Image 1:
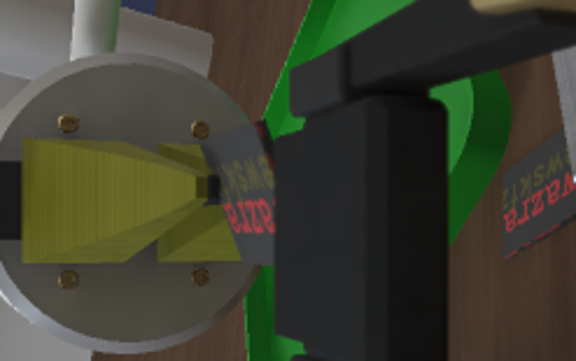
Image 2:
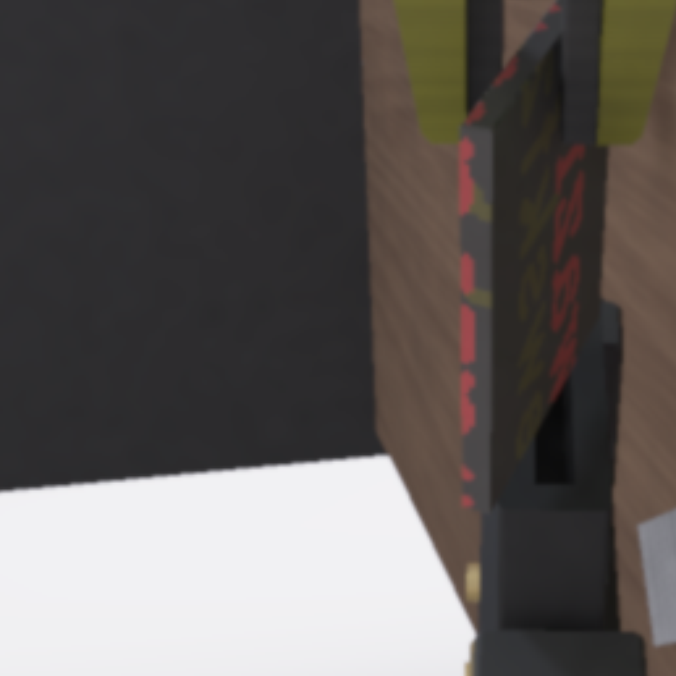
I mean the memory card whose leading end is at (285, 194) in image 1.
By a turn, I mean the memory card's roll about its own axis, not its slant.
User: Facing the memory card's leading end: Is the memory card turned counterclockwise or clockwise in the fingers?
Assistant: Counterclockwise

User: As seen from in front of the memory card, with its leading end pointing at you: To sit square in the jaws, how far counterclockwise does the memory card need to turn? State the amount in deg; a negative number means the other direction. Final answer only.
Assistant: -20.7

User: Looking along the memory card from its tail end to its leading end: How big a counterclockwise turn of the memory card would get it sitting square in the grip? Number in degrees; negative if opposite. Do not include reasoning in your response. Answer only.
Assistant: 20.7
